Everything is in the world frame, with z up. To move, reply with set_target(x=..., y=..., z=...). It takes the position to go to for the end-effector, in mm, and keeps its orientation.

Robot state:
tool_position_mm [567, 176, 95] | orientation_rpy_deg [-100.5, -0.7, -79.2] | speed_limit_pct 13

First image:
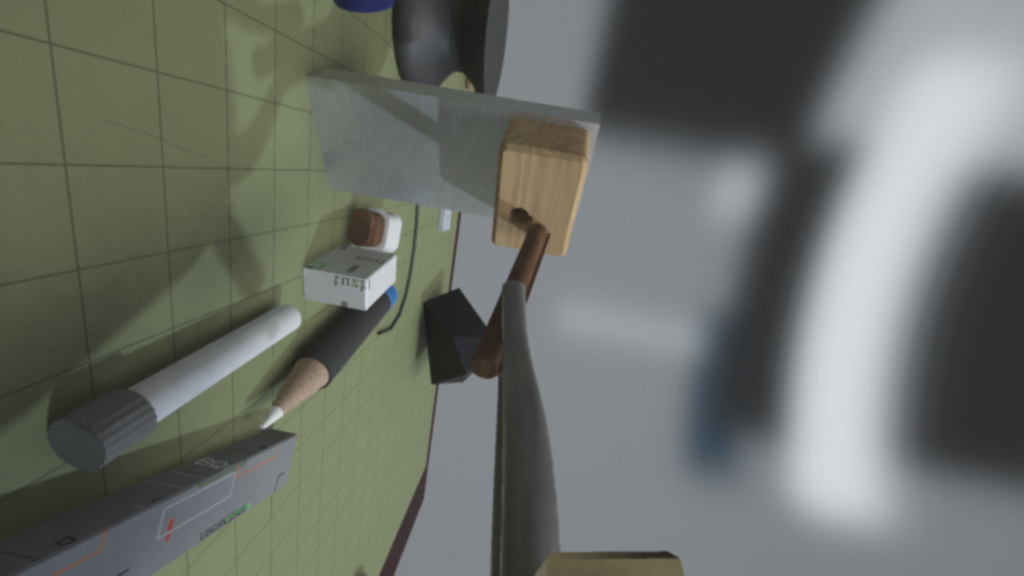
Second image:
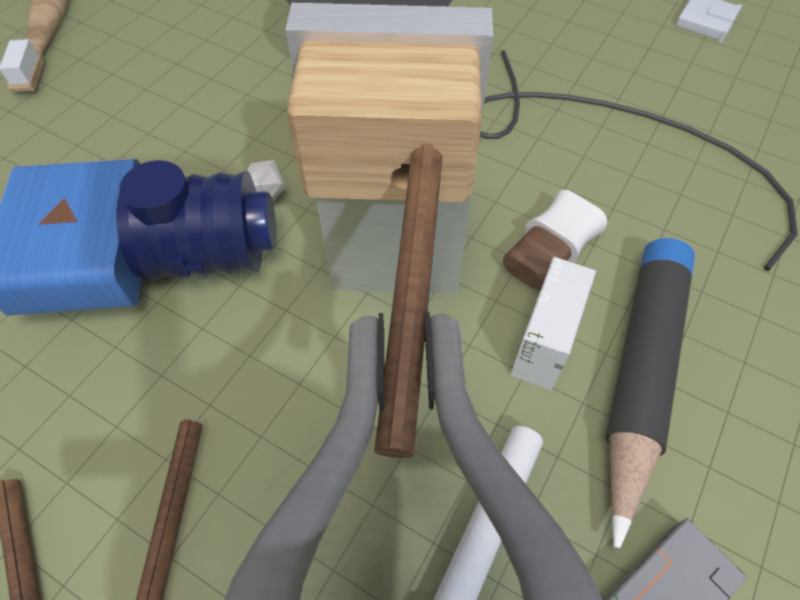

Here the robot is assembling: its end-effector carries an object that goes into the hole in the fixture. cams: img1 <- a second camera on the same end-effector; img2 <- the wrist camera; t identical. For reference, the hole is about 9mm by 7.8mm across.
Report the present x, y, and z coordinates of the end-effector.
[567, 176, 95]
